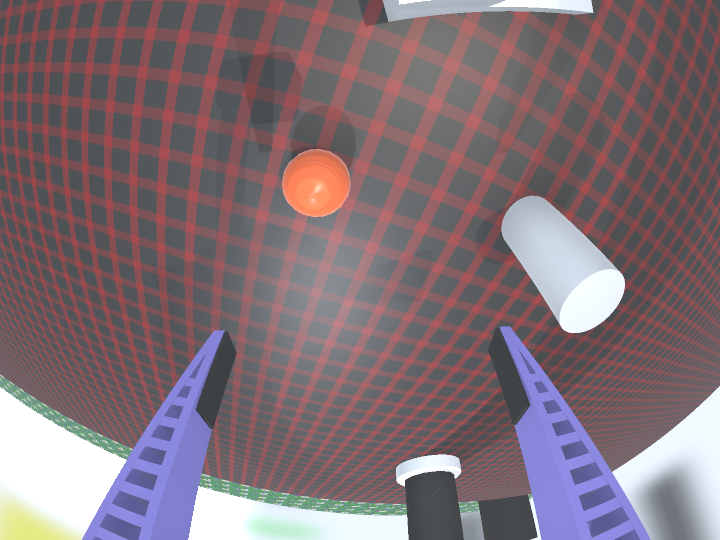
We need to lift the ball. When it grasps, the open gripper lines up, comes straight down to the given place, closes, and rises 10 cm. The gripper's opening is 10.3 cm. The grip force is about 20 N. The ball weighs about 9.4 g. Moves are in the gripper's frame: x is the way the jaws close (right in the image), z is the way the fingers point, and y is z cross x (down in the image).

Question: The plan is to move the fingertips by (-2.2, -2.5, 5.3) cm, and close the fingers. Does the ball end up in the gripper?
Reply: No.

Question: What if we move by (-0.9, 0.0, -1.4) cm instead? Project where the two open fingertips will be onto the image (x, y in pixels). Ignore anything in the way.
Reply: (202, 367) and (480, 367)

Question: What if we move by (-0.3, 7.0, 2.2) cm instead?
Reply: (271, 392) and (444, 391)
